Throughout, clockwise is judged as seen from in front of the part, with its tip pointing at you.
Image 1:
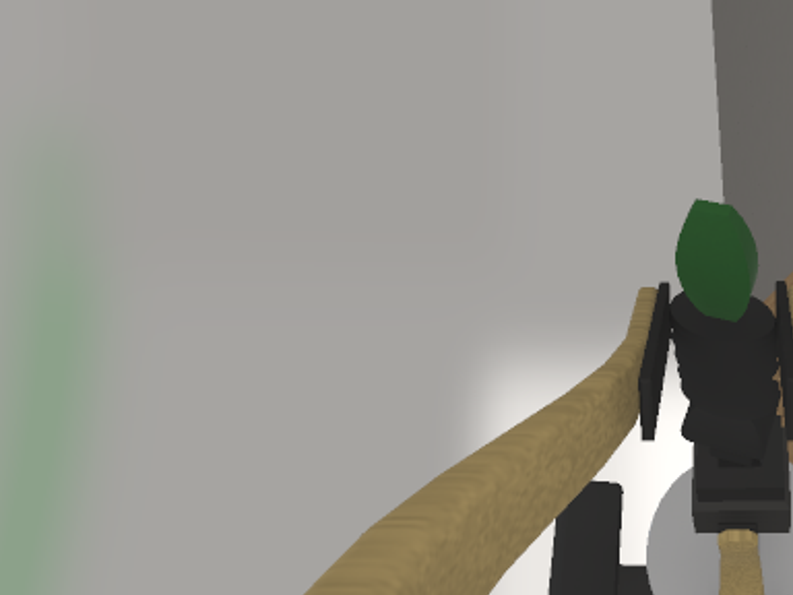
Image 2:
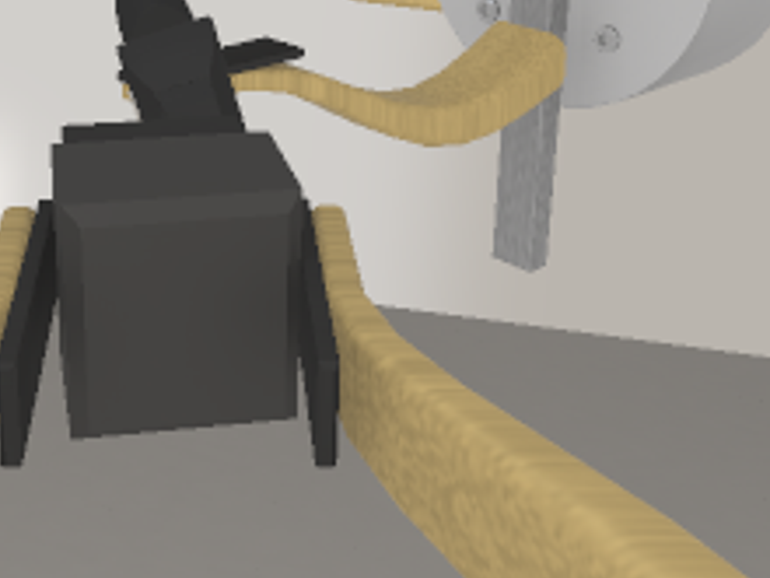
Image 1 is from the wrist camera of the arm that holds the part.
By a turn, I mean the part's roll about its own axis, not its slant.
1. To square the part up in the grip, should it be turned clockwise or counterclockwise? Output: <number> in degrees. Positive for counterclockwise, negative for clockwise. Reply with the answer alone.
-16
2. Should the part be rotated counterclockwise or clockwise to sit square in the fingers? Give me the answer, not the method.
clockwise
